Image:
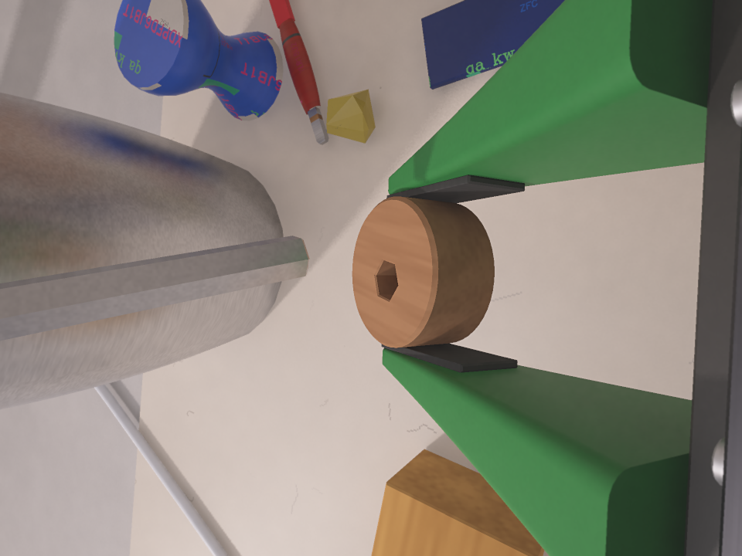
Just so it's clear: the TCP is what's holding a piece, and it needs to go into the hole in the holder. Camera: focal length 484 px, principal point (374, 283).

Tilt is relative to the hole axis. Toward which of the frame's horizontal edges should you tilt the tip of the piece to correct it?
Toward the bottom edge
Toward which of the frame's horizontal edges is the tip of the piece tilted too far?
Toward the top edge
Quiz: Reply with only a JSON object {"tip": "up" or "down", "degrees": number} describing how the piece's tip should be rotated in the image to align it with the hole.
{"tip": "down", "degrees": 12}
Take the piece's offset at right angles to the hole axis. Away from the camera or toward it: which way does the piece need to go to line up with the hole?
away
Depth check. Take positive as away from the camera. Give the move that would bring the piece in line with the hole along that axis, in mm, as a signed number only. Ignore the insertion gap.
+1
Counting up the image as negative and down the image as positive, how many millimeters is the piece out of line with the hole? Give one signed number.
-5 mm
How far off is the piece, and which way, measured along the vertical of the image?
5 mm toward the top
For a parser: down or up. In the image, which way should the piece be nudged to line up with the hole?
down
